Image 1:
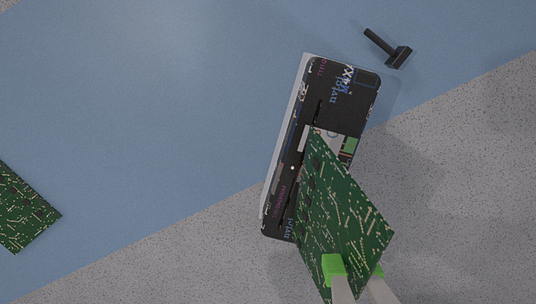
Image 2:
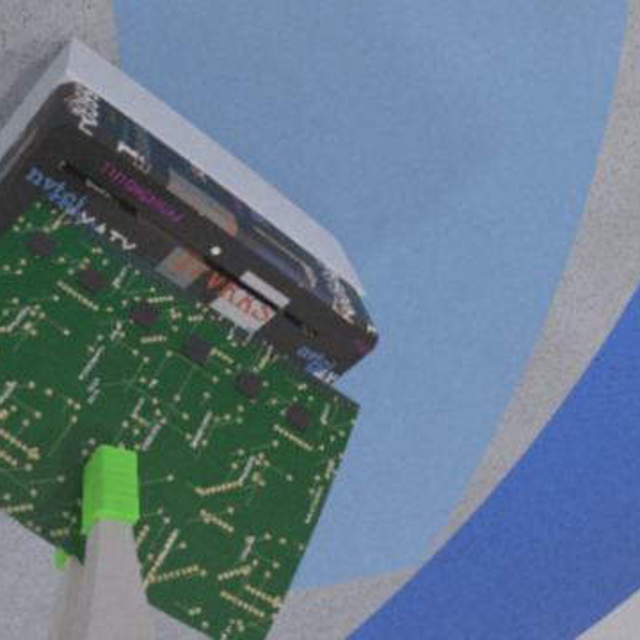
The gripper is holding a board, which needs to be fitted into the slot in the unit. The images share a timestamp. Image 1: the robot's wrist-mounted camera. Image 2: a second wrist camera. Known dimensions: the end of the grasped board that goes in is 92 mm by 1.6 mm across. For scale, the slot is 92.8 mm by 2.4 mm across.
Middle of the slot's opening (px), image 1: [298, 169]
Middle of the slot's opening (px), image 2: [205, 260]
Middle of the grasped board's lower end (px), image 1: [299, 188]
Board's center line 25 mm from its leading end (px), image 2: [155, 384]
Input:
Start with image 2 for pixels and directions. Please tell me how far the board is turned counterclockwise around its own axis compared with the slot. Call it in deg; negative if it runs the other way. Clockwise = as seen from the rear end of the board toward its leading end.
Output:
17
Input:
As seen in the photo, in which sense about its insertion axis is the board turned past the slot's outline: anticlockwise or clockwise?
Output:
anticlockwise
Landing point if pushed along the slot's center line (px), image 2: [193, 252]
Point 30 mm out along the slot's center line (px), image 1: [302, 188]
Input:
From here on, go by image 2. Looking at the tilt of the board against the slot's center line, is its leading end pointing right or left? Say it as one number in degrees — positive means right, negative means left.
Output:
32
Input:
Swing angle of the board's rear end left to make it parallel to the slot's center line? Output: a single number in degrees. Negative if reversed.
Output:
-32
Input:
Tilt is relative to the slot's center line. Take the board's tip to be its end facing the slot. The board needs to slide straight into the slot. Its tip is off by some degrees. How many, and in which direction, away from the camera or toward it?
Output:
4 degrees, toward the camera.
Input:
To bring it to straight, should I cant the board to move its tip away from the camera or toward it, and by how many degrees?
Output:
Tip away from the camera, 4°
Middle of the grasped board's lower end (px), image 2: [203, 303]
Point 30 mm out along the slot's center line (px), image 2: [222, 337]
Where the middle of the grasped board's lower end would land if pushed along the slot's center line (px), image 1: [296, 174]
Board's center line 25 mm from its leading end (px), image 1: [319, 221]
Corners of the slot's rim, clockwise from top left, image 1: [318, 101], [322, 102], [280, 228], [277, 227]
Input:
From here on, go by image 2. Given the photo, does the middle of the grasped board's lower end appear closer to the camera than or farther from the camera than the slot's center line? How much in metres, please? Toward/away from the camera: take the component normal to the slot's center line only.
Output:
0.0031 m closer
